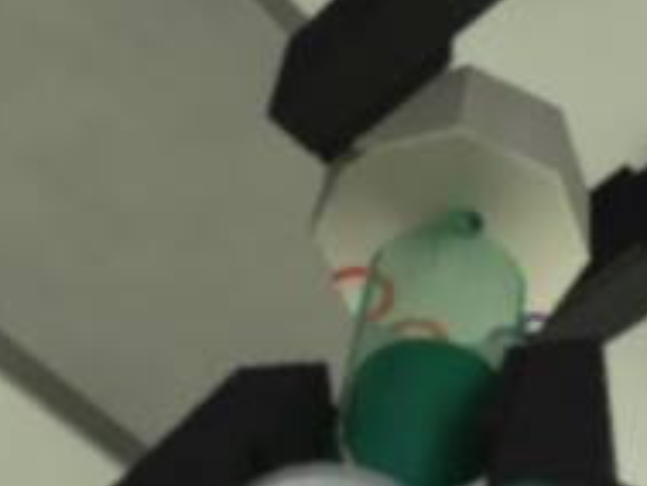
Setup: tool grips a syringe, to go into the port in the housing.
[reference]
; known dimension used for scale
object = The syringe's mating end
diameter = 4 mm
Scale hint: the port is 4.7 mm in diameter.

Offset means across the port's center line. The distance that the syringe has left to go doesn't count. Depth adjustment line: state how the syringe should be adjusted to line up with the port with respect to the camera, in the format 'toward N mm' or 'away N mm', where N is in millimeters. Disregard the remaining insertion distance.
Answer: away 2.1 mm
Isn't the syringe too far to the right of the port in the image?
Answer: No
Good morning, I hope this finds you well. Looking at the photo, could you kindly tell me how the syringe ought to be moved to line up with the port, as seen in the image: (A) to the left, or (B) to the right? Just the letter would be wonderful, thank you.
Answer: B
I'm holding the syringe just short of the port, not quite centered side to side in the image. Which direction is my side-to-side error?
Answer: Leftward.
